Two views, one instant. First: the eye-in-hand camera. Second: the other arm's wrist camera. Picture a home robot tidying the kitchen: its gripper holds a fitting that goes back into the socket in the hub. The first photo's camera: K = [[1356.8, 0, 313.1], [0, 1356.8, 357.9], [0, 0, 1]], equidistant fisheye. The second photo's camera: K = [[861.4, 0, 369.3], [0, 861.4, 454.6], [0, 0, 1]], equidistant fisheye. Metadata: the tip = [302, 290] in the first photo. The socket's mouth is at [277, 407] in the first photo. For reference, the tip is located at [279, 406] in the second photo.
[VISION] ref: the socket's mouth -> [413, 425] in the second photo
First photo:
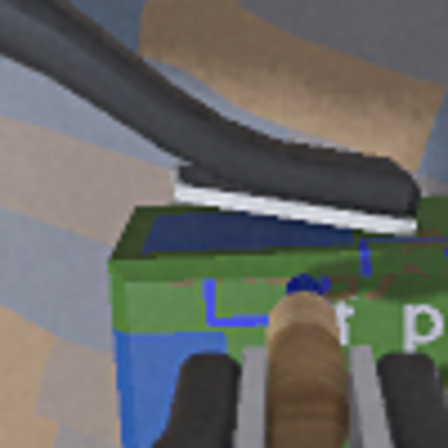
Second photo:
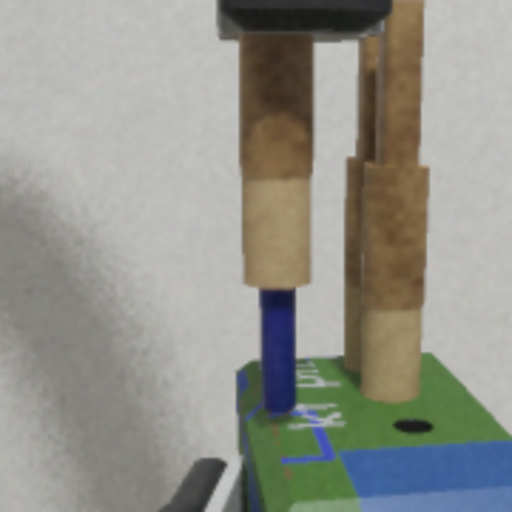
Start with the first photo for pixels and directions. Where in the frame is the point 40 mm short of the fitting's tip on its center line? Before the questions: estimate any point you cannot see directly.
[305, 401]
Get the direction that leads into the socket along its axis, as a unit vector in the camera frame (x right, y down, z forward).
[-0.02, -0.31, 0.95]
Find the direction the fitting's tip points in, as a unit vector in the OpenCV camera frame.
[-0.01, -0.30, 0.95]
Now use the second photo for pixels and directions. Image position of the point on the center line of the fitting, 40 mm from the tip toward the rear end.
[276, 63]
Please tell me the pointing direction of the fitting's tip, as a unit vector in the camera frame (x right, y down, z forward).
[-0.02, 0.91, 0.41]
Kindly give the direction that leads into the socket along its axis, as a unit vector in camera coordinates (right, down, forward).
[-0.02, 0.92, 0.40]
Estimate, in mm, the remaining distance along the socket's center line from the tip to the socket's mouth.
2 mm
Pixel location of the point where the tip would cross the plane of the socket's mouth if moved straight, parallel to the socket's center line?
[279, 422]
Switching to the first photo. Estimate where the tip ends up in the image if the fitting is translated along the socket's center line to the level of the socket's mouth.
[302, 286]
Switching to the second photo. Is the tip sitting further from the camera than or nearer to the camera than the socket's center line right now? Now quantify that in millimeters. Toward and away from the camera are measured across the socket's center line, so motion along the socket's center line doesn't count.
further, 1 mm
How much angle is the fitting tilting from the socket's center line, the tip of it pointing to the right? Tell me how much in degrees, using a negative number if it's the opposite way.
0
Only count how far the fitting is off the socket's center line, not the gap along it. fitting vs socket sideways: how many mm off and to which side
16 mm, left
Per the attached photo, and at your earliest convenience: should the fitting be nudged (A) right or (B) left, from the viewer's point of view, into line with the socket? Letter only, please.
A
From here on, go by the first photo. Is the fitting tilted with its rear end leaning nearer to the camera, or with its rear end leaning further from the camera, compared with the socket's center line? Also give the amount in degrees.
0°
